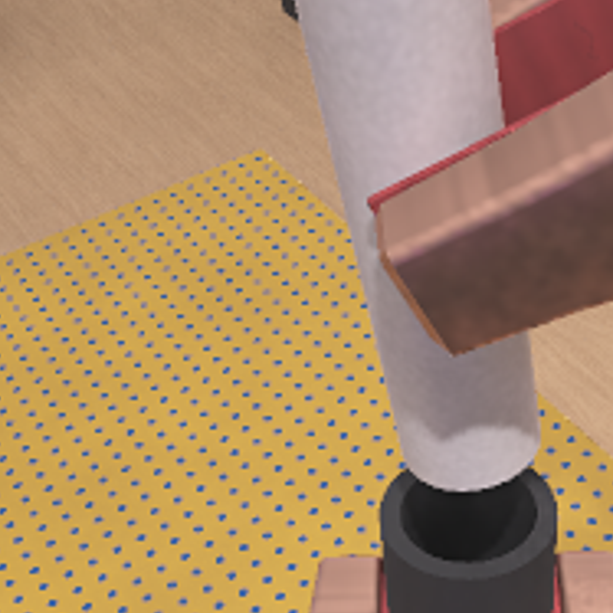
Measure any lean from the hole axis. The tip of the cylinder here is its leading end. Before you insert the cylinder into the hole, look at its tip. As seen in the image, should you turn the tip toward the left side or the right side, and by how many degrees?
The left side, 7 degrees
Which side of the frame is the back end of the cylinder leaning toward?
Left
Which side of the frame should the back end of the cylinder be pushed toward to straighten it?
Right
